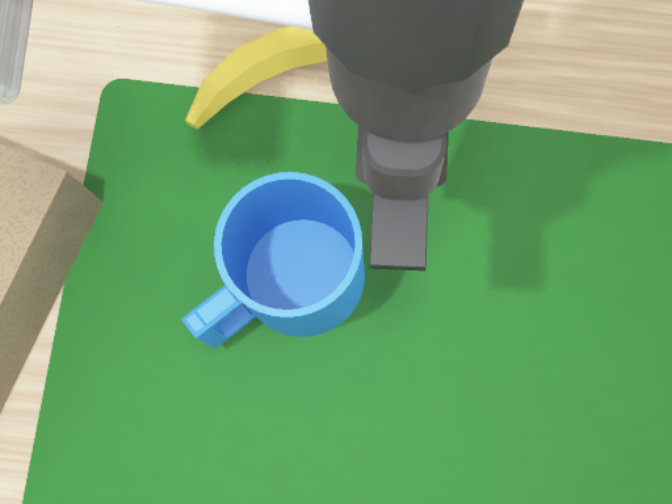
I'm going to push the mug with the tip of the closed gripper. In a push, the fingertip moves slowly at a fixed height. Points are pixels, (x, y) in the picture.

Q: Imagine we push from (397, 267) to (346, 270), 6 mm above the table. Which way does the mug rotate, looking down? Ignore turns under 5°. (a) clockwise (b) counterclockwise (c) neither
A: c
